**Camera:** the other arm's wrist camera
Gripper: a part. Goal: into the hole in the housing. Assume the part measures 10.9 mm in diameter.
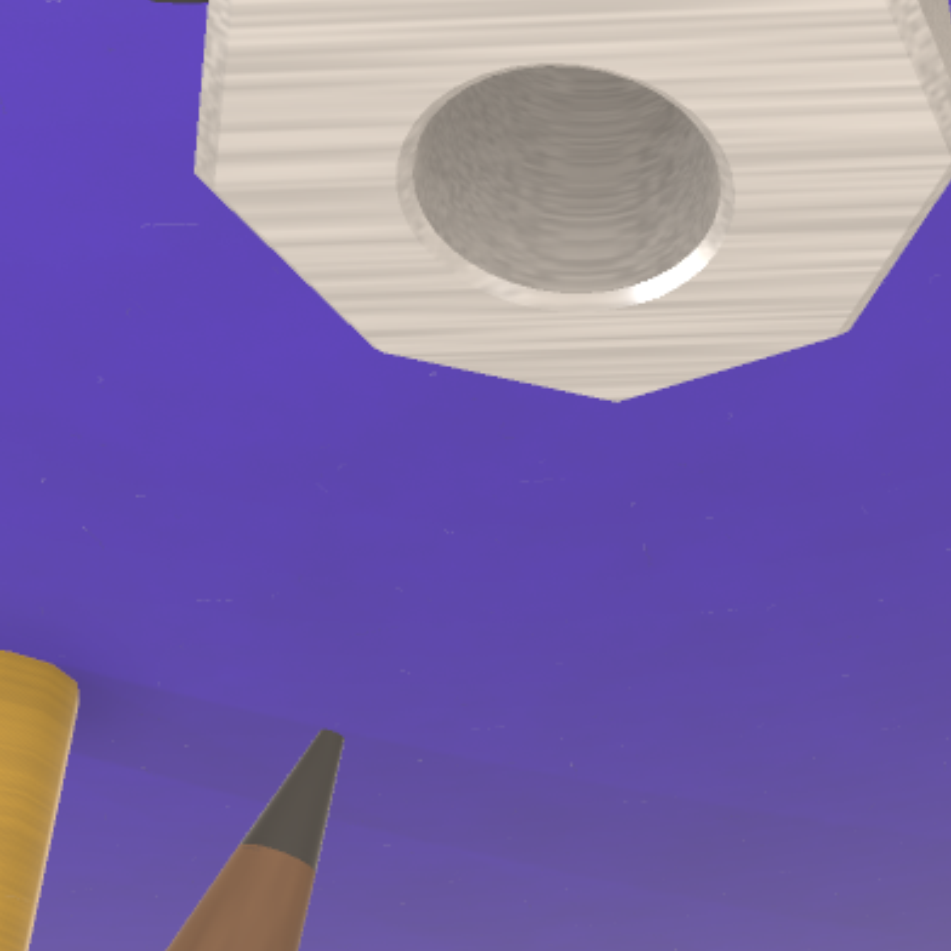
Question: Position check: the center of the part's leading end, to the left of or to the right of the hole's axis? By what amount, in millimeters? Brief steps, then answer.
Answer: Leading end at [332, 735], hole at [567, 199]
Gap along the axis ≈ 33.3 mm
Pushed straight in, it lands at [425, 192]
Its miss has a component of 141.0 px to the left
Scale that way ≈ 17.56 px/mm
Offset = 141.0 / 17.56 = 8.0 mm
Answer: left, 8.0 mm
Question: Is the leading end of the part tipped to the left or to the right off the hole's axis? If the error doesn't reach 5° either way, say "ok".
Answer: right
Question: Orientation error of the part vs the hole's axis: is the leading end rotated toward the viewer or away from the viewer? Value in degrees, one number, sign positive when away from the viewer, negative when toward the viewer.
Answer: -4
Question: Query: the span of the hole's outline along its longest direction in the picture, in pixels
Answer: 310 px
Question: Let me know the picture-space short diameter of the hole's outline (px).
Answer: 224 px
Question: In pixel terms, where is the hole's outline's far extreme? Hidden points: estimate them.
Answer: [548, 301]
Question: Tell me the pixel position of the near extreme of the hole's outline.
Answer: [589, 79]
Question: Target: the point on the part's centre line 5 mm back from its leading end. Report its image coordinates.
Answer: [282, 848]
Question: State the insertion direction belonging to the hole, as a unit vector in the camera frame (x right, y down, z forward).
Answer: [-0.01, -0.79, 0.61]
